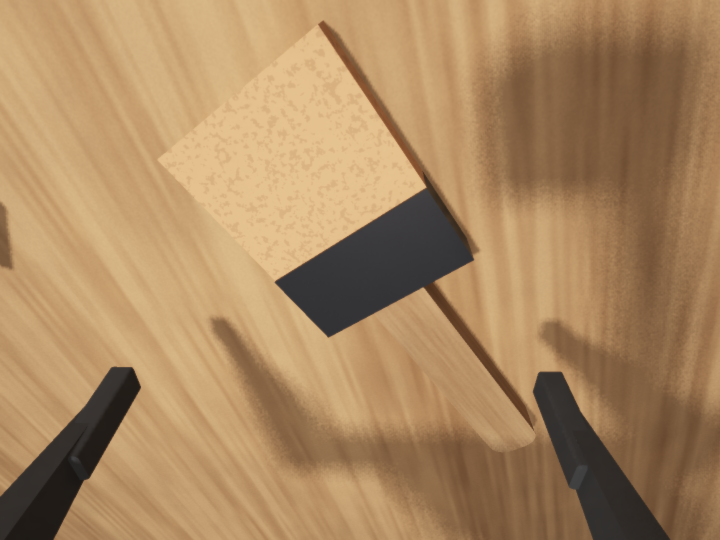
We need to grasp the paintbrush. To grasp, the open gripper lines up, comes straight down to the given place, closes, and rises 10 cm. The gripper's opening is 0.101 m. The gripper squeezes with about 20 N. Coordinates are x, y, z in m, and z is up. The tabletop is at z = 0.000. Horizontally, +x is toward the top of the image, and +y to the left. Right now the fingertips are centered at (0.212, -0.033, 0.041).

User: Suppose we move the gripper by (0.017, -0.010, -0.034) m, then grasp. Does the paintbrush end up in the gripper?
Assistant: Yes.
